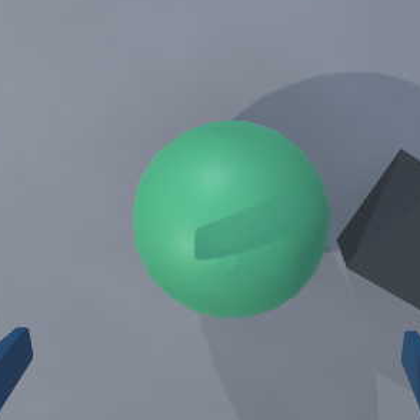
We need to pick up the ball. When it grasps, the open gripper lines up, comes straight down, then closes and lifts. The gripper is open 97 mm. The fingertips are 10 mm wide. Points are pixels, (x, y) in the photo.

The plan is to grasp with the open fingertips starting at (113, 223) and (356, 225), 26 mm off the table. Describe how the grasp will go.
It's held firmly, and lifts cleanly.
